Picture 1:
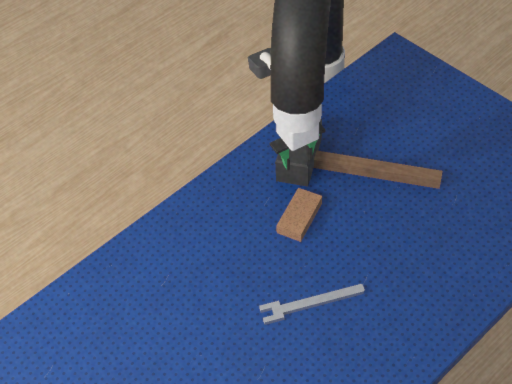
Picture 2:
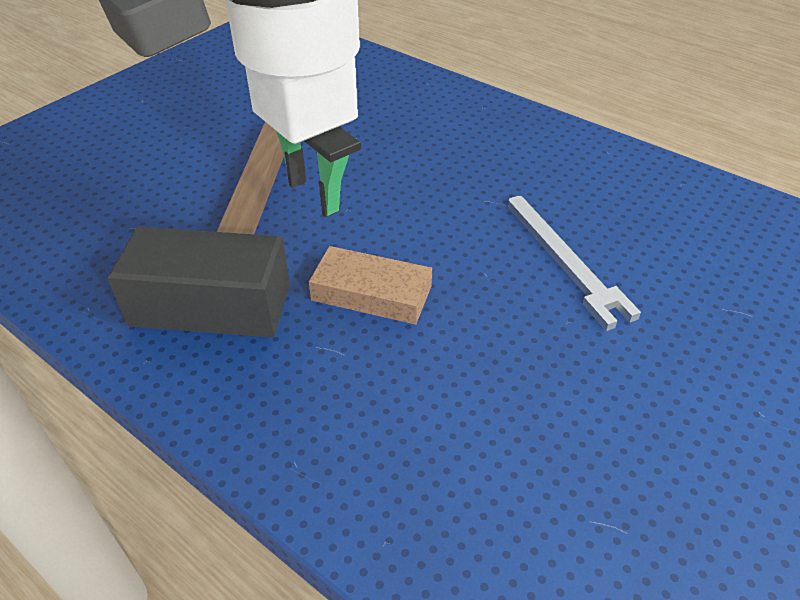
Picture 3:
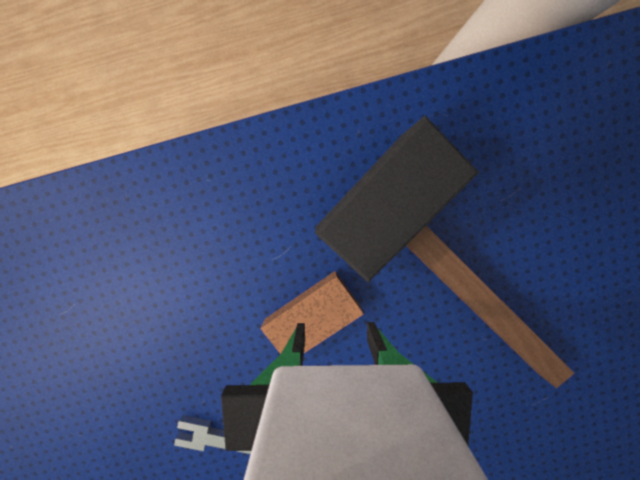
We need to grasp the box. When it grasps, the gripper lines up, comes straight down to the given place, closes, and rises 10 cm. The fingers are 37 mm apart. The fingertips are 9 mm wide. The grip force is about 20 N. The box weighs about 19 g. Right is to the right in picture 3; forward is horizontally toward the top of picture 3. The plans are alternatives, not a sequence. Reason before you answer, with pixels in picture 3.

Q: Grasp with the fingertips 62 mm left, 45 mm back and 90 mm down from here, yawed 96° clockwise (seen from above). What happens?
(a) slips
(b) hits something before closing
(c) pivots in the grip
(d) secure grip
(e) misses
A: Open fingertips: [266, 344] and [268, 309]
Their height above the table: 10 mm
Way in: clear.
The fingers overlap it by 11 mm from their tips.
They meet a corner or a slope.
That's too steep for friction to hold.
Answer: a

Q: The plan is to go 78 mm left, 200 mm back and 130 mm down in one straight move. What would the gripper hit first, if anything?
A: Path of the gripper's tip: [336, 331] to [264, 429]
Height above the table: 100 mm to -30 mm
After 193 mm, a finger hits the table at [291, 411].
Answer: The table
